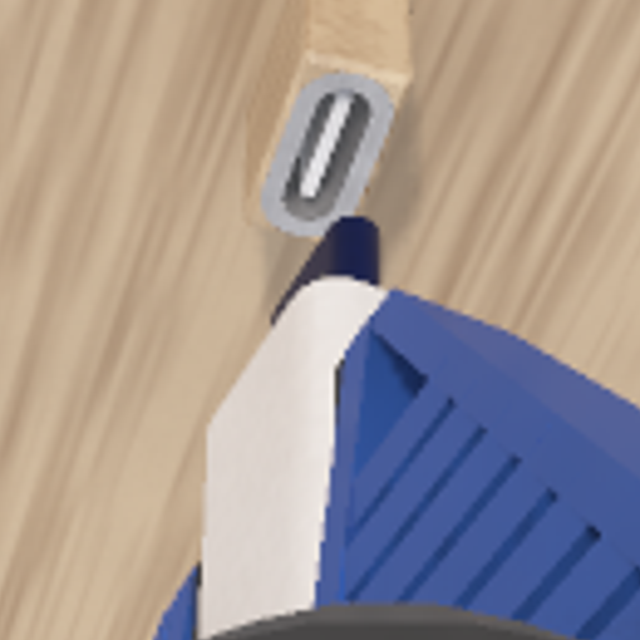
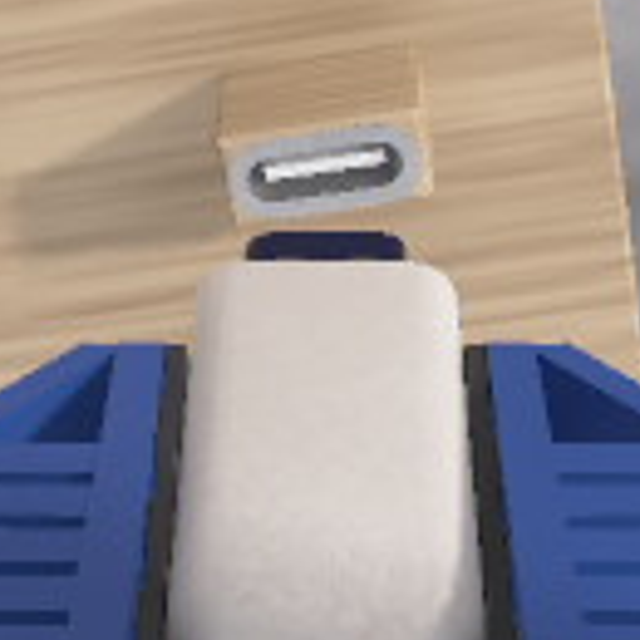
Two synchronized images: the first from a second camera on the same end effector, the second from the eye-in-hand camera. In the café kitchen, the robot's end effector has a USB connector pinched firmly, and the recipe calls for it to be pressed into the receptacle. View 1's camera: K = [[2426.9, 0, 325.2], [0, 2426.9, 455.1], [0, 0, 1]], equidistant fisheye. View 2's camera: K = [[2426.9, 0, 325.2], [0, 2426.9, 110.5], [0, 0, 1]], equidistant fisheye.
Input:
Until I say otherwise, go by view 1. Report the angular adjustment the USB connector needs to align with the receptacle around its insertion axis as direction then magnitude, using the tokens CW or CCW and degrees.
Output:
CCW 9.6
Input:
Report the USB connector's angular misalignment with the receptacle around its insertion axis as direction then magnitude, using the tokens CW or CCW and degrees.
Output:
CW 9.6
